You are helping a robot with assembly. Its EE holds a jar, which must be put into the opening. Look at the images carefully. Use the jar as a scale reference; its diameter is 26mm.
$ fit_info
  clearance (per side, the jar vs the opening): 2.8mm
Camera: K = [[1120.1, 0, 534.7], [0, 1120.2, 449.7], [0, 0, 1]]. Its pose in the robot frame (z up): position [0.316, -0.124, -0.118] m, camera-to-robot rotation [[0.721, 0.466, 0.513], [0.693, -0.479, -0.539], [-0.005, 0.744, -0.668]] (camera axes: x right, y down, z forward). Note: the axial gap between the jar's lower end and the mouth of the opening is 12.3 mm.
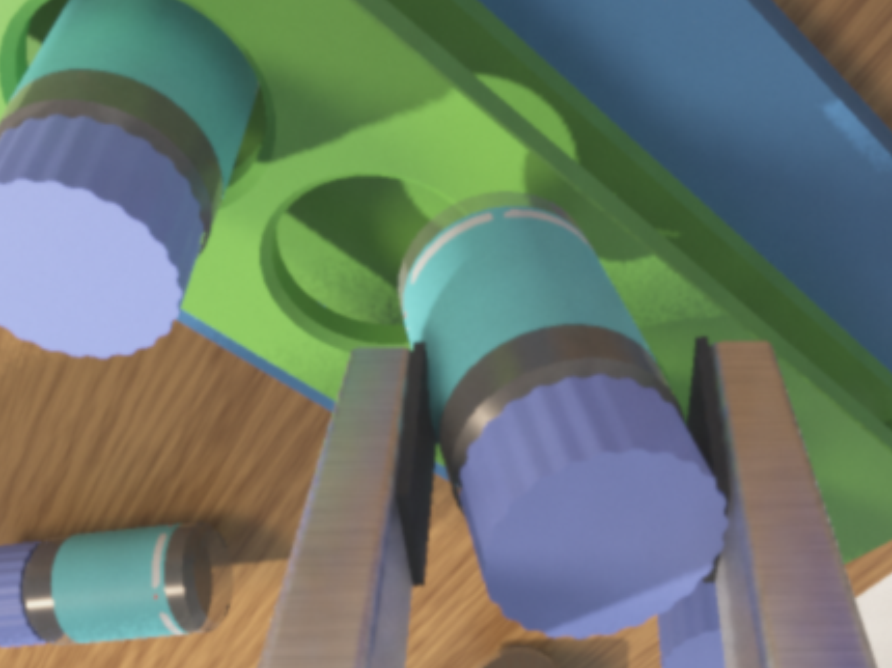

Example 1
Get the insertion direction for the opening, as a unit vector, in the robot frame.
[0.00, 0.00, -1.00]
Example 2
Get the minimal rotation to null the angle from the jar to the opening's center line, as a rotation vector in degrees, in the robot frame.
[16, -4, 0]
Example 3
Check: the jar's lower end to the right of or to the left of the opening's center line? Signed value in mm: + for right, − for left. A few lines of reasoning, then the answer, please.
Leading end at [493, 274], opening at [379, 272]
Gap along the axis ≈ 12.3 mm
Pushed straight in, it lands at [496, 219]
Its miss has a component of 111.3 px right
Scale that way ≈ 6.99 px/mm
Offset = 111.3 / 6.99 = 15.9 mm
Final answer: 15.9
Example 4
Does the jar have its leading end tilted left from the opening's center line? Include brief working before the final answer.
Leading end at [493, 274]
50 mm back along its center line: [595, 522]
If it were straight, that would be at [479, 583]
The difference has a component of 103.1 px right
At about 9.78 px/mm, that's 103.1 / 9.78 = 10.5 mm
Its rear end leans asin(10.5 / 50) = 12° that way, so its leading end points left
Final answer: Yes
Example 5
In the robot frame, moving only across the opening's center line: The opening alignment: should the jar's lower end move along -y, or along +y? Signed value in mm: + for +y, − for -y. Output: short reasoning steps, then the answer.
Move right ≈ -15.9 mm, along [0.81, 0.58, 0.00]
Move to the far side ≈ 12.1 mm, along [0.58, -0.81, 0.00]
y: -15.9 × 0.58 + 12.1 × -0.81 = -19.0 mm
Final answer: -19.0
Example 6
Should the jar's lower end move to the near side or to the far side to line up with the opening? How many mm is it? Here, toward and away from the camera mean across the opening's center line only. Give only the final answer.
12.1 mm to the far side
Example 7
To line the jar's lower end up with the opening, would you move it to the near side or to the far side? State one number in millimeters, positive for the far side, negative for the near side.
12.1
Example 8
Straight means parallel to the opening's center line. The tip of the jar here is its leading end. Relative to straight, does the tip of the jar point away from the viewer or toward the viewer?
away
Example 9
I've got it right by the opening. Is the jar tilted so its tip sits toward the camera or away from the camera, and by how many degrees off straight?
Tip away from the camera, 11°
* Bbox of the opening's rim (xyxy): [270, 182, 485, 350]
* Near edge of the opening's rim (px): [384, 182]
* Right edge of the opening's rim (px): [485, 285]
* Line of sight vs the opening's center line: 40 deg
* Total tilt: 16 deg
